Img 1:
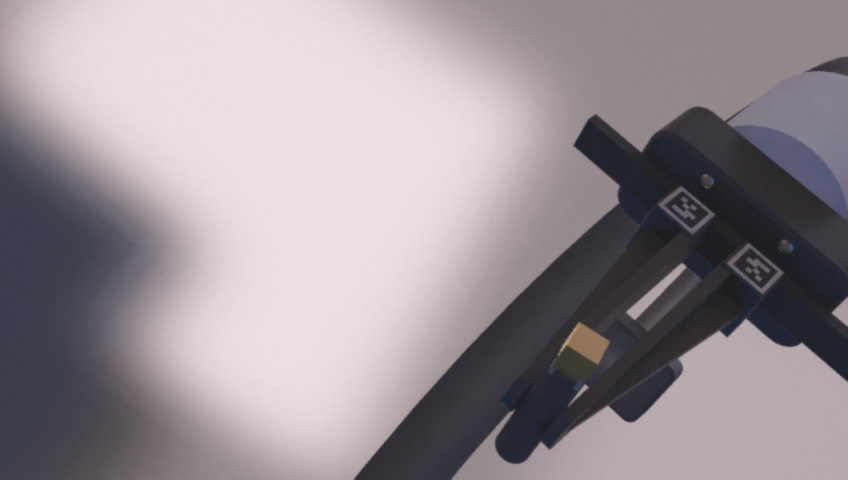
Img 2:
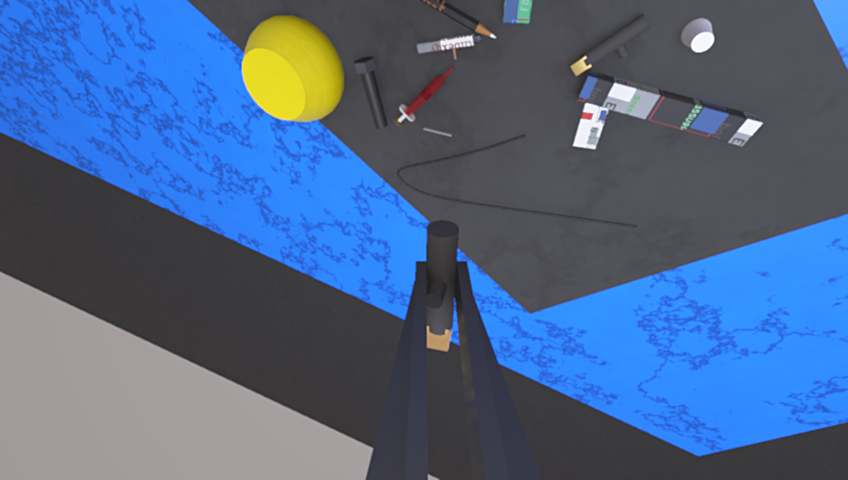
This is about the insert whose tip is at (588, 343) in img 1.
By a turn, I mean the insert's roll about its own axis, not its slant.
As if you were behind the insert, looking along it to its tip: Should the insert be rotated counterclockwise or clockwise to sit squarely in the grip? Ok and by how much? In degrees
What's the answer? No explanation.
Counterclockwise, 14°
